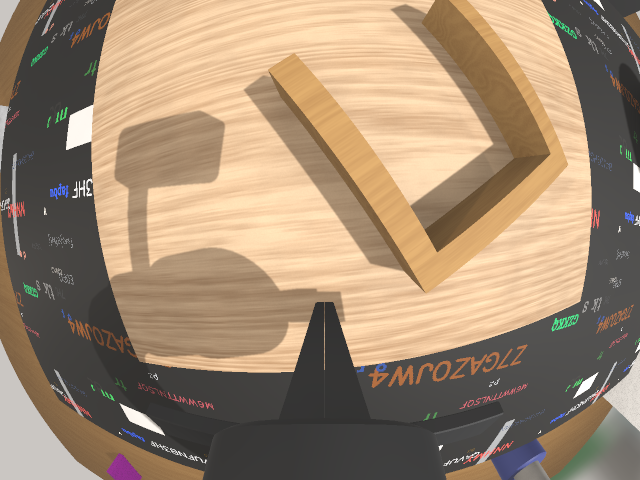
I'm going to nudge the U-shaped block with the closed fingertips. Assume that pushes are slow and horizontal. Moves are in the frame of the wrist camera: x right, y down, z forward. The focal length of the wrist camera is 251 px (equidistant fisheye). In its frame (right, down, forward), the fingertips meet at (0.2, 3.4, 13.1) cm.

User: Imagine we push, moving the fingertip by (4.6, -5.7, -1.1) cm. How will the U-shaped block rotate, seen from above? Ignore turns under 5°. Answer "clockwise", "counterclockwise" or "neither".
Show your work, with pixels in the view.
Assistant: The push goes from (324, 304) to (415, 194).
In the view, it goes mostly up.
The center of mass is at (458, 143).
The push's line passes through the center of mass.
Pushing up, through the center of mass, slides it with almost no turn.
Answer: neither

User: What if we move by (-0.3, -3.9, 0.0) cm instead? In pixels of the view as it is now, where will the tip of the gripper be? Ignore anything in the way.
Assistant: (318, 231)

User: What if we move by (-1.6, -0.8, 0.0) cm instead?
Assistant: (293, 289)

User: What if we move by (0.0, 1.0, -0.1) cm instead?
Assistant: (324, 321)
